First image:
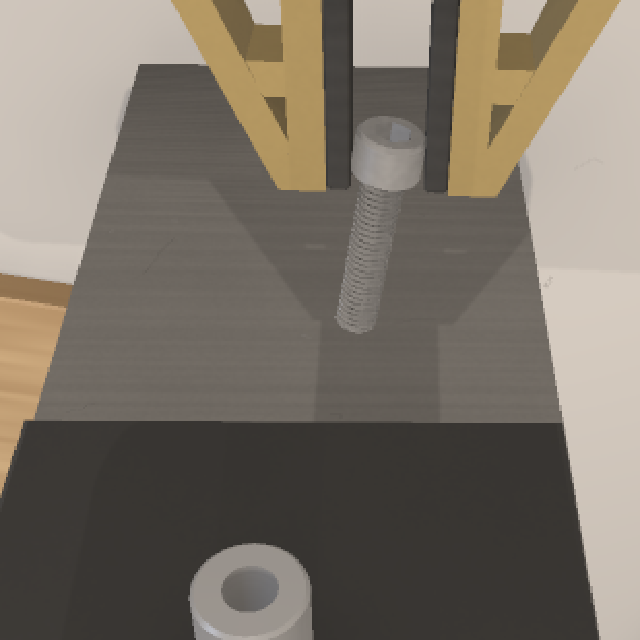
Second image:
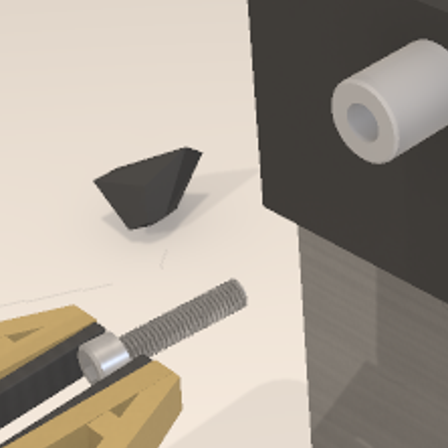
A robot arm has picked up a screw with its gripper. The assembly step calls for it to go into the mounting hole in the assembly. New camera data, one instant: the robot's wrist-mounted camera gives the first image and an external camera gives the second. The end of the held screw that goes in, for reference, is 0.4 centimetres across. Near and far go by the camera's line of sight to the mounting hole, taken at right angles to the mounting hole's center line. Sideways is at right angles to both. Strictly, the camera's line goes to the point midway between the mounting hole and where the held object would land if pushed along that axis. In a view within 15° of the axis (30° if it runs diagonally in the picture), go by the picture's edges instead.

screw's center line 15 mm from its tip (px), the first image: [381, 190]
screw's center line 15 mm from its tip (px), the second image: [133, 347]
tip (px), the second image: [239, 292]
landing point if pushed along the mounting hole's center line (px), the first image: [355, 416]
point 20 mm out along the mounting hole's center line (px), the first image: [233, 437]
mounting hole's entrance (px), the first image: [249, 588]
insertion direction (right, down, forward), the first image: [-0.02, 0.73, 0.69]
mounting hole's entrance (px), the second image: [362, 123]
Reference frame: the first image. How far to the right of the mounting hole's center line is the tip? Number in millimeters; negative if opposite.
11
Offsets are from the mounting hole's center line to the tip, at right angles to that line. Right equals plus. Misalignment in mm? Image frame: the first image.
11 mm
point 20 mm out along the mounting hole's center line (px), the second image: [238, 195]
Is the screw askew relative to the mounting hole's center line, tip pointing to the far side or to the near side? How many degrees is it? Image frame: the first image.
1° to the near side
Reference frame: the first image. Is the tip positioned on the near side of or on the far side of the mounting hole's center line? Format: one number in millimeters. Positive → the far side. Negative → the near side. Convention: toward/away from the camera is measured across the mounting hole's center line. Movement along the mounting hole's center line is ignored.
21
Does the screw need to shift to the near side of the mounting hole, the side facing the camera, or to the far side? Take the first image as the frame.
near
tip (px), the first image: [355, 321]
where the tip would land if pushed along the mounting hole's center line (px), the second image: [315, 244]
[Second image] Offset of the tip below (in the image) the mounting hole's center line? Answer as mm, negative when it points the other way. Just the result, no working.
10
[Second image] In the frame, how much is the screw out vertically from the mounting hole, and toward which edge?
10 mm, toward the bottom edge
